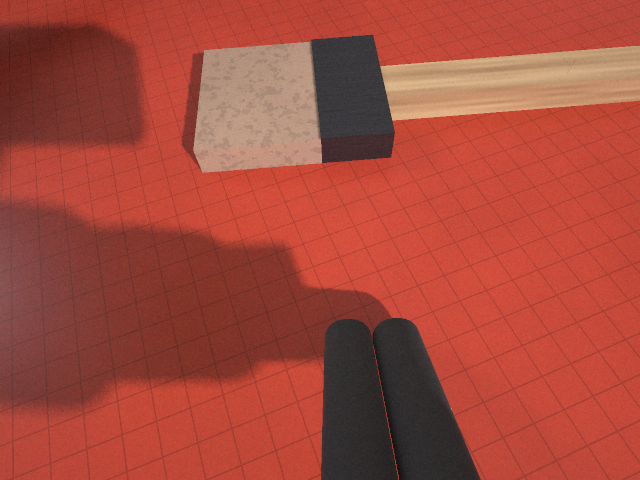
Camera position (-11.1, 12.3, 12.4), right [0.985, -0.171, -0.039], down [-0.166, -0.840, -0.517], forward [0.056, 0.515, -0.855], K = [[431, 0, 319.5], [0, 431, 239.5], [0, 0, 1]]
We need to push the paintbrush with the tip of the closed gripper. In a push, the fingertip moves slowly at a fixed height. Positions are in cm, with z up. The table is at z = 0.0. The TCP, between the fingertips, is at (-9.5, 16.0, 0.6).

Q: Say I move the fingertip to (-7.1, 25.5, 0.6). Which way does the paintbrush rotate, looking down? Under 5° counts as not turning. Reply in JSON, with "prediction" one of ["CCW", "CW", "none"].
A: {"prediction": "none"}

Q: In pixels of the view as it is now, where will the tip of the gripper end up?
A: (373, 95)

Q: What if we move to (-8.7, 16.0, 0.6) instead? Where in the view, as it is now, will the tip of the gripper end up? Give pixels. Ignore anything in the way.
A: (396, 330)

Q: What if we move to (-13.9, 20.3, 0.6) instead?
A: (207, 233)
